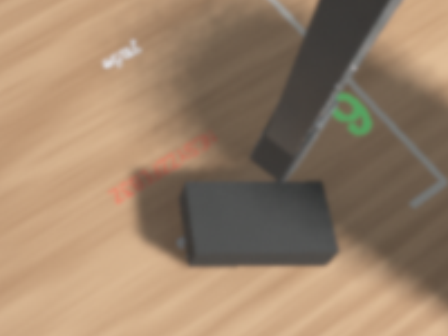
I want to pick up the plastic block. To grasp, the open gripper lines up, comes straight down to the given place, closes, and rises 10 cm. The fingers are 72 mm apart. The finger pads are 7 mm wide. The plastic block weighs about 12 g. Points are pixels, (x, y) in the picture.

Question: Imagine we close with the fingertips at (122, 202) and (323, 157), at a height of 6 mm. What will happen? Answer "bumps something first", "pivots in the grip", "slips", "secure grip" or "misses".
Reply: slips
